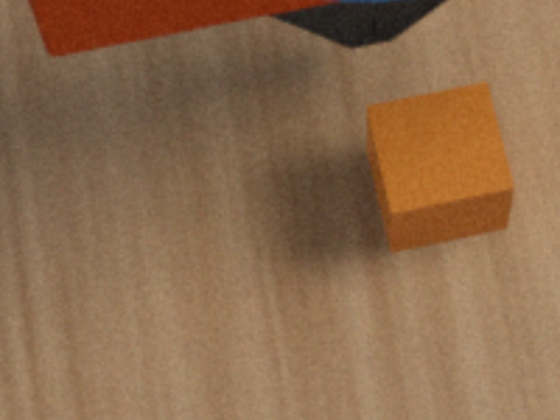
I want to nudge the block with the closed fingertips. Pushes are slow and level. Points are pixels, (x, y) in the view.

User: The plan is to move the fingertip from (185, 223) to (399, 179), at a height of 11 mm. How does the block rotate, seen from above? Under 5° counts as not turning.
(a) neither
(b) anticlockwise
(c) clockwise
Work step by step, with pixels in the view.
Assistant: In the view, it goes mostly right.
The center of mass is at (438, 168).
The push's line passes through the center of mass.
Pushing right, through the center of mass, slides it with almost no turn.
Answer: a
